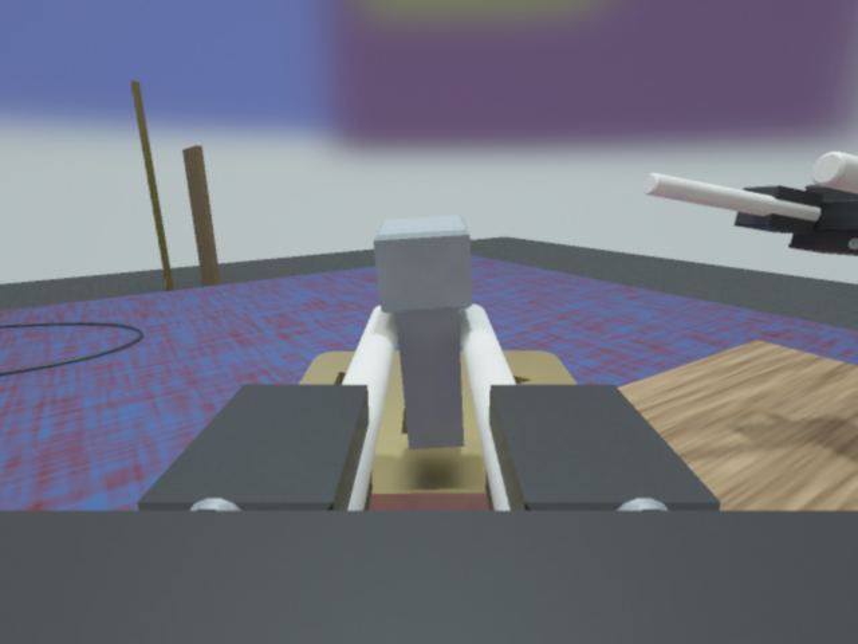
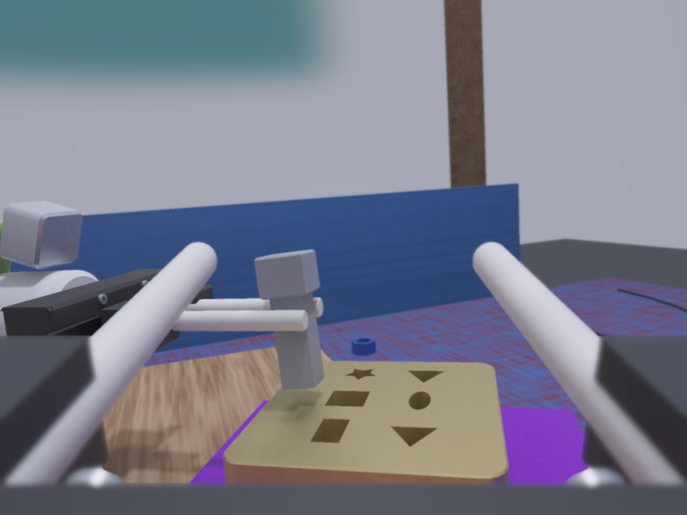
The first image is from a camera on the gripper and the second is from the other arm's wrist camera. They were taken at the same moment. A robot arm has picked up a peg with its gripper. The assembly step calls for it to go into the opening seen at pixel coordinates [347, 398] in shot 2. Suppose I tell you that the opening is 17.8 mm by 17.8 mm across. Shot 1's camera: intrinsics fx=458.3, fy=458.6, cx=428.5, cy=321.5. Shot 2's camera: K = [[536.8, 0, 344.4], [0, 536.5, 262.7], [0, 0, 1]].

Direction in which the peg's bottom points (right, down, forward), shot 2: [0.14, 0.99, 0.06]
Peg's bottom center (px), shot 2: x=304, y=383
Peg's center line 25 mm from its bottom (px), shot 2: x=296, y=330
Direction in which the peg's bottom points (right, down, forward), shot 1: [0.06, 0.92, 0.38]
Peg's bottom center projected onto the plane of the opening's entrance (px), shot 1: x=435, y=453
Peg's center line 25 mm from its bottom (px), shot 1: x=430, y=355
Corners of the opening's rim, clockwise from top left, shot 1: x=403, y=408, x=452, y=408, x=456, y=434, x=401, y=434

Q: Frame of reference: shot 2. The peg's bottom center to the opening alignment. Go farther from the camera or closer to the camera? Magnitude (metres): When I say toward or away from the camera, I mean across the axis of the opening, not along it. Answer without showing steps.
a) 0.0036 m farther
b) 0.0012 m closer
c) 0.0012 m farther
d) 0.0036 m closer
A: d

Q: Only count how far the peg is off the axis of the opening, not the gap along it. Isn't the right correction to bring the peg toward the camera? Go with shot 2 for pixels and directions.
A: Yes
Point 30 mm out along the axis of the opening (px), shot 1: x=428, y=337
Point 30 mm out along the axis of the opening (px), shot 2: x=343, y=335

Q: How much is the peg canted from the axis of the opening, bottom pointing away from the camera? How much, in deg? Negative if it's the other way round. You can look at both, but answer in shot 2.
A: -5

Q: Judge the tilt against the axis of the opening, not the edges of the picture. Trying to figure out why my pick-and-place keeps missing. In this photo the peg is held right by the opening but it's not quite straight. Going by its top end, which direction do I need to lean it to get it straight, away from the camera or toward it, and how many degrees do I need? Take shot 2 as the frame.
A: Toward the camera, 5°
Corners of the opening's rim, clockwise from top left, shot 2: x=333, y=390, x=370, y=391, x=363, y=406, x=324, y=405
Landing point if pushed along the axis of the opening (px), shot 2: x=305, y=399
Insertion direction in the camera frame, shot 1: [0.00, 0.96, 0.30]
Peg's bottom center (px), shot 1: x=436, y=431
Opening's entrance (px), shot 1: x=428, y=420

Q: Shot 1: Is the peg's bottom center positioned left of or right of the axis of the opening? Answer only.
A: Right

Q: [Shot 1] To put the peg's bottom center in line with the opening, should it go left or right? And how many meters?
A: 0.0024 m left
